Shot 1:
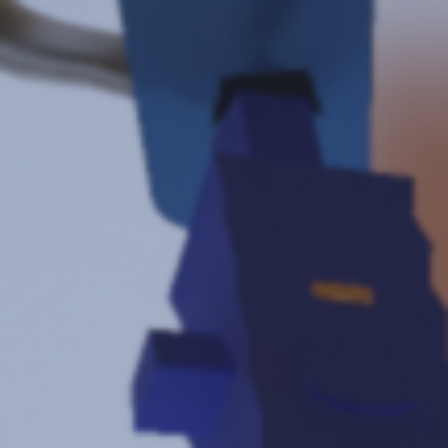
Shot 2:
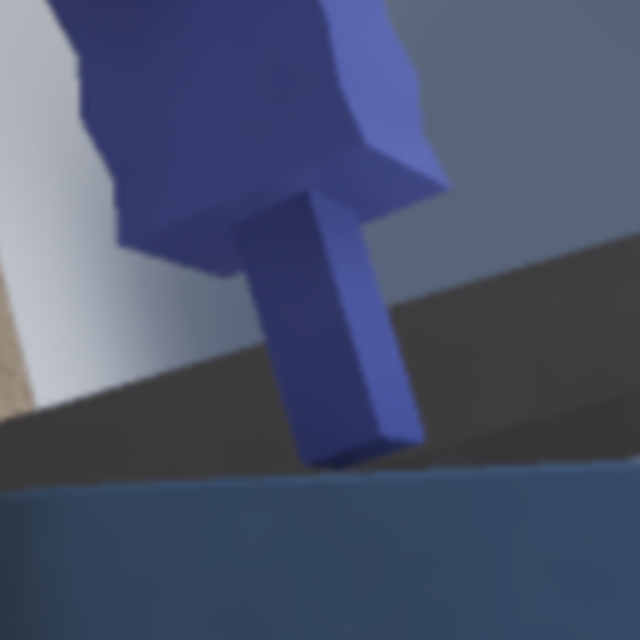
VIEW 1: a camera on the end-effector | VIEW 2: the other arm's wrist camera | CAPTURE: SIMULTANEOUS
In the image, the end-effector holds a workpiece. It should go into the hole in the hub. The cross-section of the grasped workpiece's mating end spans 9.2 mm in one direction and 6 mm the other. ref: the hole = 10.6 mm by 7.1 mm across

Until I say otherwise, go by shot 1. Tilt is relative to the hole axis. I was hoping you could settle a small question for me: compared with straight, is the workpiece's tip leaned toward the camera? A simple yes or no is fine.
No

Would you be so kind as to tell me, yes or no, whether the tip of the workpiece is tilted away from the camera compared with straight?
Yes

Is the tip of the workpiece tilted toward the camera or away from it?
away

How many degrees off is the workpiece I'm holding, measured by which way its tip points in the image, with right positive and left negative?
-3°

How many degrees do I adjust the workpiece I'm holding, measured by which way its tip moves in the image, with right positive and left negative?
3°

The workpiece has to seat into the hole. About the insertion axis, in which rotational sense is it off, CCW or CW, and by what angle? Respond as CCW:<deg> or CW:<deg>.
CW:19

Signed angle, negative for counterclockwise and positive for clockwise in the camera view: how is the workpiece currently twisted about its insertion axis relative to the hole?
19°

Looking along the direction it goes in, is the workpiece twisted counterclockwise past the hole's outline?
No.
